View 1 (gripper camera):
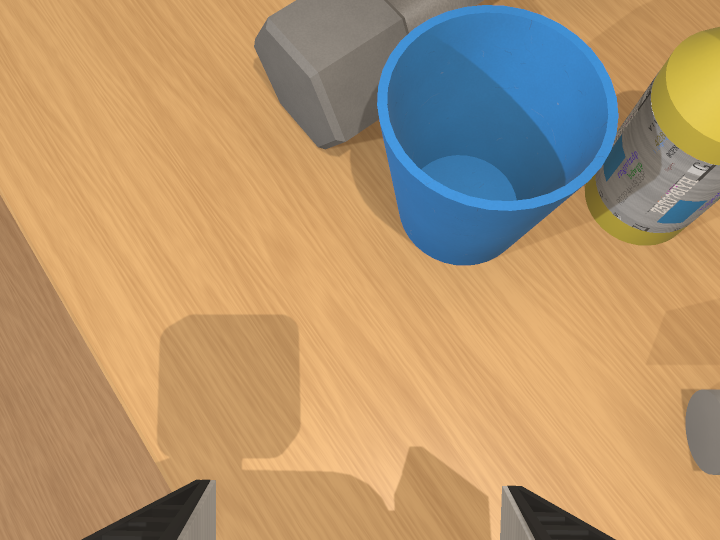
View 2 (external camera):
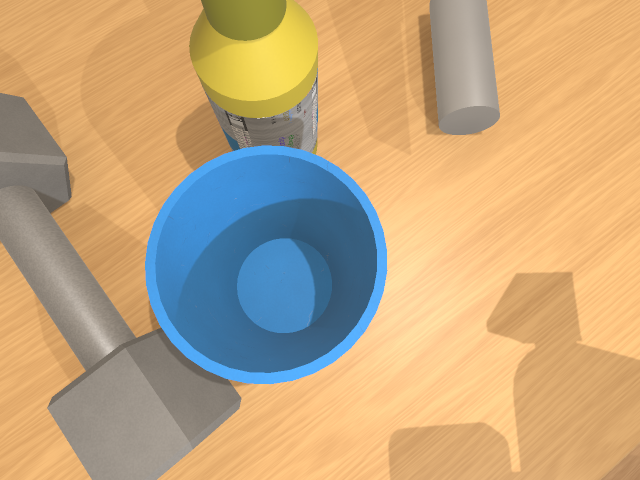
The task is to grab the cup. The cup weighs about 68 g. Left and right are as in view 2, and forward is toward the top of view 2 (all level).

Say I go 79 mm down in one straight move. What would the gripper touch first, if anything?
Nothing
